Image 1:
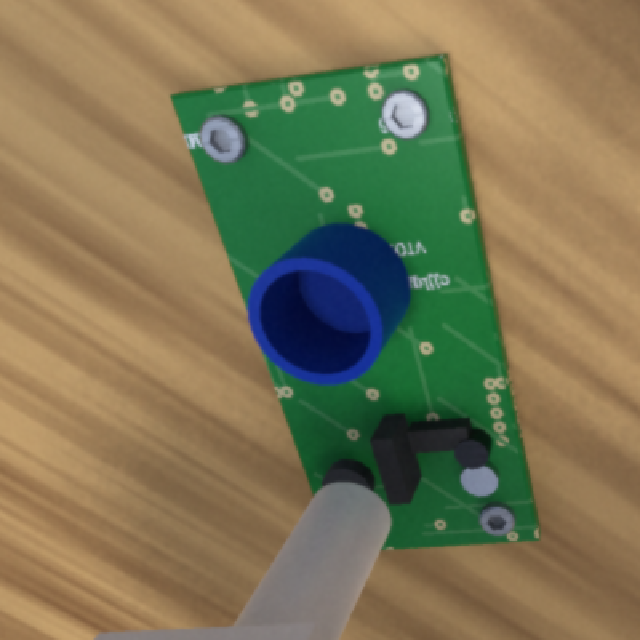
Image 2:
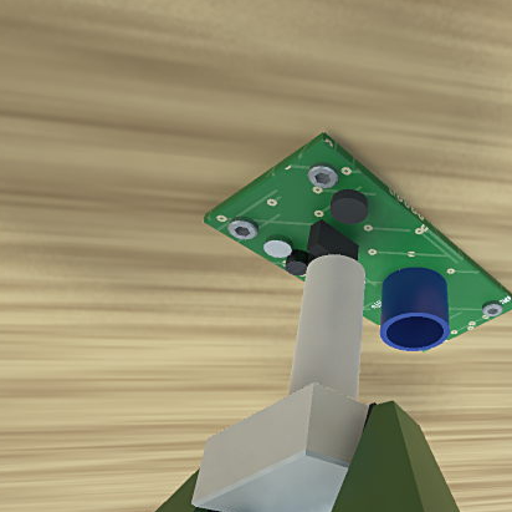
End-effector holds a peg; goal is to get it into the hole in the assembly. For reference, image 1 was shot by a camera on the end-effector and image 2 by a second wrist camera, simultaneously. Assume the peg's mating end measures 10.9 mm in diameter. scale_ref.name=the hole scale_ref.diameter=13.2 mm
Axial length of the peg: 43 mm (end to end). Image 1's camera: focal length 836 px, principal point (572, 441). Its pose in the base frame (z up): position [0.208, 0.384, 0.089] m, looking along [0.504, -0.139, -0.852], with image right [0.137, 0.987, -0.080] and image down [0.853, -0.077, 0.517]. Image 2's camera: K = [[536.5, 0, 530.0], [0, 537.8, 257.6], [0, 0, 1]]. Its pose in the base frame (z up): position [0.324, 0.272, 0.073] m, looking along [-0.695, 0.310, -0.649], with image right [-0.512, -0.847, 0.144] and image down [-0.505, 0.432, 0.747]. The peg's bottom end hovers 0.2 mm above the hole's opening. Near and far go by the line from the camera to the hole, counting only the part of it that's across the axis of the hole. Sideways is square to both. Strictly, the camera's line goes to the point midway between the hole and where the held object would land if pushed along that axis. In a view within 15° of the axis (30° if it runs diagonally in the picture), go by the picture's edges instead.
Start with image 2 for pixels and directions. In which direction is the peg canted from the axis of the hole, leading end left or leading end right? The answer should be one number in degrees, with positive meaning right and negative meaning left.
-1
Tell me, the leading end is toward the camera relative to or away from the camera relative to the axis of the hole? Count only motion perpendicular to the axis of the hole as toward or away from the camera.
Toward
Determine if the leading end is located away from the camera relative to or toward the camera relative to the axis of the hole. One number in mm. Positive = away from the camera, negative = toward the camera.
-21.5
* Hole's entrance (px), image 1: (315, 324)
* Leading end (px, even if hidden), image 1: (352, 513)
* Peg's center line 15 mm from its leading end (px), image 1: (312, 587)
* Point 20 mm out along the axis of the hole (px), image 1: (244, 405)
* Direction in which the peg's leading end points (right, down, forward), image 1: [0.09, -0.52, 0.85]
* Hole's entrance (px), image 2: (415, 332)
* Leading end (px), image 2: (336, 271)
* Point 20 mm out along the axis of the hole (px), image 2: (415, 412)
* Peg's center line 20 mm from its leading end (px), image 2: (327, 359)
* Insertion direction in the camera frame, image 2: [-0.14, -0.75, 0.65]
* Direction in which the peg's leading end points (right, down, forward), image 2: [-0.16, -0.74, 0.65]
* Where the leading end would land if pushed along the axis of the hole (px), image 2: (336, 270)
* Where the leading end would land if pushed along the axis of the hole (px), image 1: (352, 512)
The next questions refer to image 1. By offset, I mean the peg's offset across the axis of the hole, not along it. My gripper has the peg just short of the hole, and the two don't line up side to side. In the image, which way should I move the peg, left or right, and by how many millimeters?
Left, 16.3 mm
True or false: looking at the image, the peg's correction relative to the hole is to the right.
False
